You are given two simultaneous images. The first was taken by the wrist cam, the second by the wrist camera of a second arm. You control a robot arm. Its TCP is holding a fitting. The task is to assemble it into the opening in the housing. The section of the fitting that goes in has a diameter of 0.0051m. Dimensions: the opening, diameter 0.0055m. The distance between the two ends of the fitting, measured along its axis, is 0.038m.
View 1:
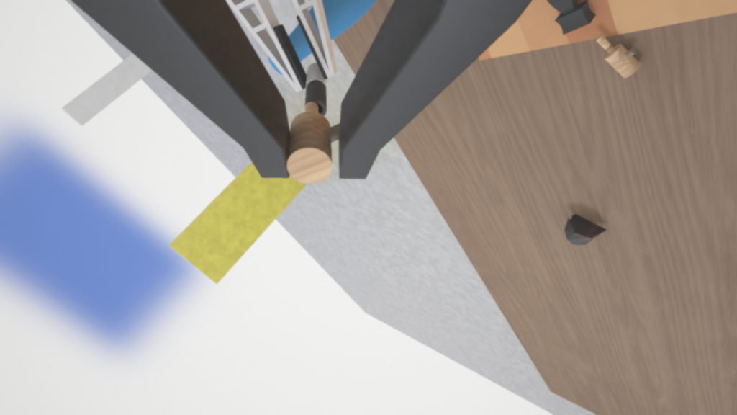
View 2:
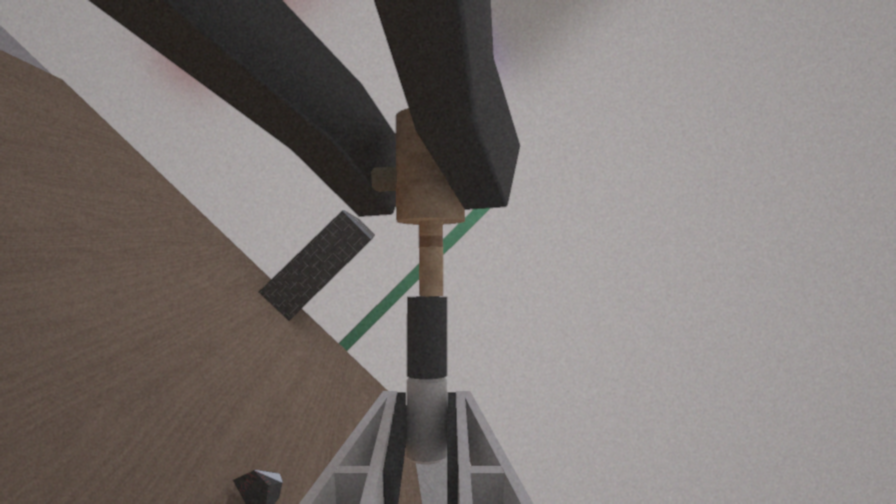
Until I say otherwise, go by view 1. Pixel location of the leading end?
(311, 107)
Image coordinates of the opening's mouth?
(315, 109)
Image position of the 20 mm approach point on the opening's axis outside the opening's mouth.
(314, 138)
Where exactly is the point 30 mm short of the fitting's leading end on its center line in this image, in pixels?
(310, 152)
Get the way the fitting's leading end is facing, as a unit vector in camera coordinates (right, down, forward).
[-0.08, -0.68, 0.73]
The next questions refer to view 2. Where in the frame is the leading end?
(431, 295)
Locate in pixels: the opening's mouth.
(427, 296)
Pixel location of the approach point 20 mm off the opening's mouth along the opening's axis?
(427, 202)
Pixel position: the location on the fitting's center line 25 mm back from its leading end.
(430, 176)
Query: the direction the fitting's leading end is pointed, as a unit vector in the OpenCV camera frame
[0.01, 1.00, -0.05]
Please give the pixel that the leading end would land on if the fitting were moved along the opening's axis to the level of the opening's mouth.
(431, 296)
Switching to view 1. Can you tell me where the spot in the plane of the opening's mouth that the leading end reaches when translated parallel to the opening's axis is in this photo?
(311, 107)
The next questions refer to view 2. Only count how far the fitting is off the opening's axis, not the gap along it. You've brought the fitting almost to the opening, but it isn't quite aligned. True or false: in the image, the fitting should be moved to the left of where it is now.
True
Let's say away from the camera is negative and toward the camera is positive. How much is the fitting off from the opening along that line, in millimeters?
+1.6 mm
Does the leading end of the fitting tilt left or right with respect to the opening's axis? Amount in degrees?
Right, 1 degree
